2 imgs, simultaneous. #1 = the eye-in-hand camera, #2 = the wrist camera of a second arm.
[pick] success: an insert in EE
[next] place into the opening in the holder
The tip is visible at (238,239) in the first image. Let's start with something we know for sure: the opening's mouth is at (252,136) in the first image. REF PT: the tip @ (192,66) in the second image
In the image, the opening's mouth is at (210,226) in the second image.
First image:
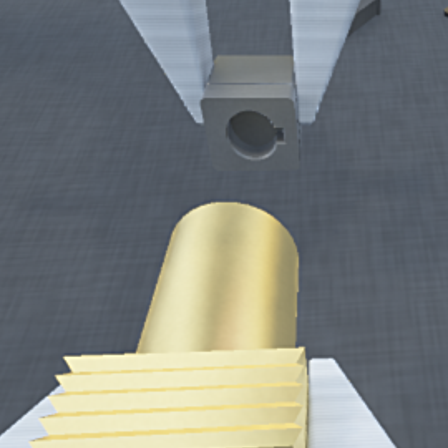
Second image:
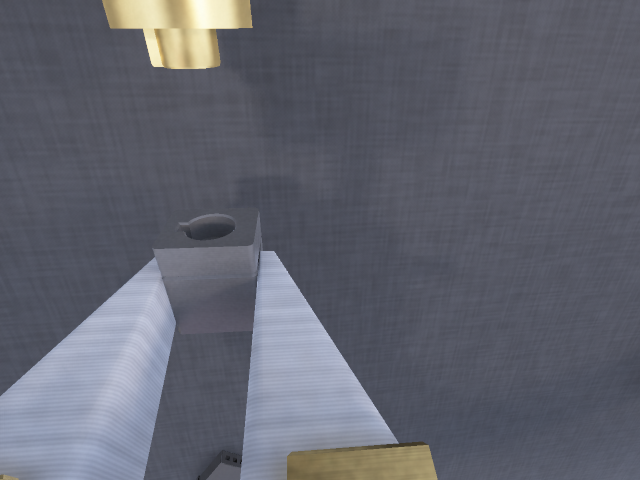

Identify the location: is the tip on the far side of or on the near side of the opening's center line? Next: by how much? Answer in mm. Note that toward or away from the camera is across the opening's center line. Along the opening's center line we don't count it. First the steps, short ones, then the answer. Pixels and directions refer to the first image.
The first image: tip at (238,239), opening at (252,136)
The second image: tip at (192,66), opening at (210,226)
Let g be the gap along the axis, d the offset away from the first image's camera, and s the offset to the right in the first image
s ≈ 1.0 mm
In the first image it looks 17.9 mm out along the axis: 0.45 g + 0.89 d - 0.01 s = 17.9
In the second image it looks 27.7 mm out along the axis: 0.88 g + 0.4 d + 0.27 s = 27.7
Solving: g = 28.6 mm, d = 5.7 mm
=> far side, 5.7 mm
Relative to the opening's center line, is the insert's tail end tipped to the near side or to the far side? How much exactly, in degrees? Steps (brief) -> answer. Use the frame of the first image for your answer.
Tip at (238,239)
30 mm back along its center line: (219,362)
If it were straight, that would be at (216,363)
The difference has a component of 1.1 px to the near side
At about 4.53 px/mm, that's 1.1 / 4.53 = 0.2 mm
Its tail end leans asin(0.2 / 30) = 0° that way
=> 0 deg
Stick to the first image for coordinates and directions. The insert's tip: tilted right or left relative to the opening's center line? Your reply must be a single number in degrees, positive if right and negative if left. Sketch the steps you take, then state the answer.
Tip at (238,239)
30 mm back along its center line: (219,362)
If it were straight, that would be at (216,363)
The difference has a component of 1.9 px right
At about 7.21 px/mm, that's 1.9 / 7.21 = 0.3 mm
Its tail end leans asin(0.3 / 30) = 1° that way, so its tip points left
=> -1
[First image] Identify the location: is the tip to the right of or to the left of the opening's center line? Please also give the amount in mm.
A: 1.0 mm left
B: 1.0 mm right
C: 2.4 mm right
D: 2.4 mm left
B
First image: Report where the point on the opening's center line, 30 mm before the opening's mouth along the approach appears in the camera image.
(236,217)
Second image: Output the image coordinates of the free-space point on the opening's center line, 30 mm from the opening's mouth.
(178,60)
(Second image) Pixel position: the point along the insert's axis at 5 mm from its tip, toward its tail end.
(186,31)
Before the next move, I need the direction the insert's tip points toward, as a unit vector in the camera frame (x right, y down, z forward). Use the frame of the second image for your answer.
[0.00, 0.84, 0.55]
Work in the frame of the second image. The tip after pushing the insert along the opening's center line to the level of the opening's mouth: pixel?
(218,213)
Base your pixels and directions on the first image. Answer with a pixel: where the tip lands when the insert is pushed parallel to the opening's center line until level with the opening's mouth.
(252,160)
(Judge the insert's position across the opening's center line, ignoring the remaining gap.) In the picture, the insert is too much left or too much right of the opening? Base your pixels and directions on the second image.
Too much right
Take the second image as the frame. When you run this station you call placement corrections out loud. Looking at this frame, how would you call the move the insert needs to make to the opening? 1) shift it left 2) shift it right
1
